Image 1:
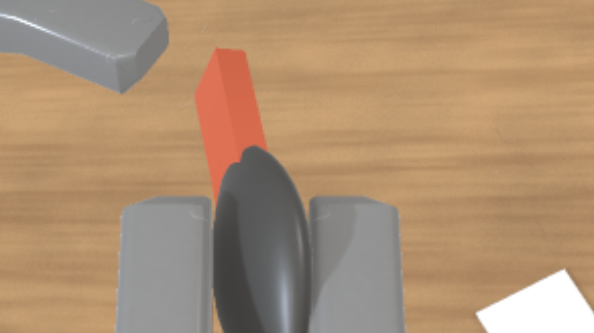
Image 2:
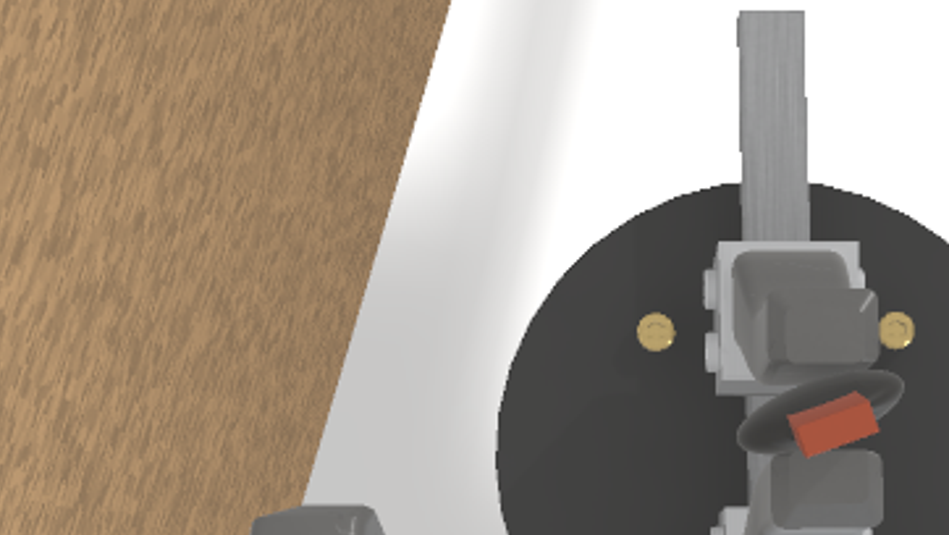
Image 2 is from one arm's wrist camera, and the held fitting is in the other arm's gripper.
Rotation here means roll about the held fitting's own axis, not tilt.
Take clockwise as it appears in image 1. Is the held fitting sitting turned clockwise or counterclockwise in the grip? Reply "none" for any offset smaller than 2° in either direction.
Clockwise

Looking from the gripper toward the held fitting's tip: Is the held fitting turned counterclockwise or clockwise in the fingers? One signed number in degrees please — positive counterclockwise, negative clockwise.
-19

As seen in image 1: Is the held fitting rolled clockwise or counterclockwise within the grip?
Clockwise
